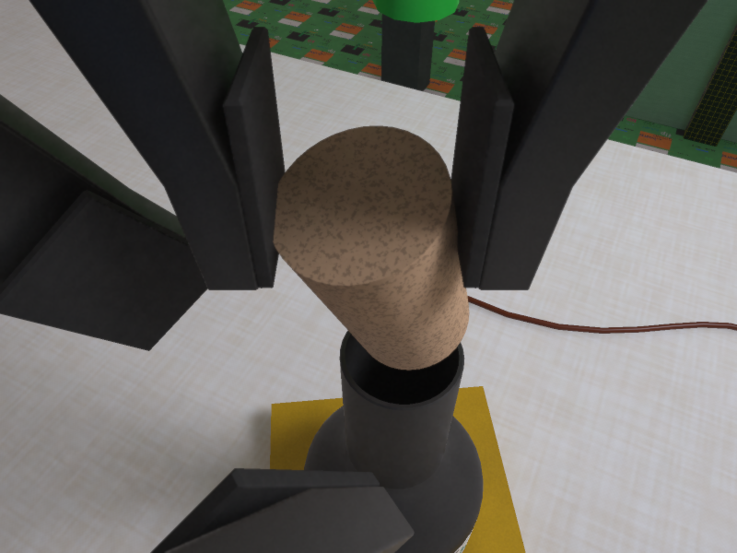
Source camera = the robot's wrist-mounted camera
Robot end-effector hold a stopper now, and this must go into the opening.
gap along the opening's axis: 1.4 cm
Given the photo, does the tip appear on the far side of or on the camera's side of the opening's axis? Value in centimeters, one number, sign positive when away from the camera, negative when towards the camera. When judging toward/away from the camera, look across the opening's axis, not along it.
+0.1
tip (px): (411, 314)
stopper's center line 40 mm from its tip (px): (365, 217)
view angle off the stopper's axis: 25°
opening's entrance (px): (401, 353)
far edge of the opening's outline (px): (405, 308)
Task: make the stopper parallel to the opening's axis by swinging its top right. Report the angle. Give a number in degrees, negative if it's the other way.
+12
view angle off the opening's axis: 34°
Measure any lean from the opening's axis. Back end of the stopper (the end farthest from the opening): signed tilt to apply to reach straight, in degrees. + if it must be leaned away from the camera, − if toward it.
16°
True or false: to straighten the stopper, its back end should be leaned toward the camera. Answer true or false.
false
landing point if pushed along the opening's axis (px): (408, 350)
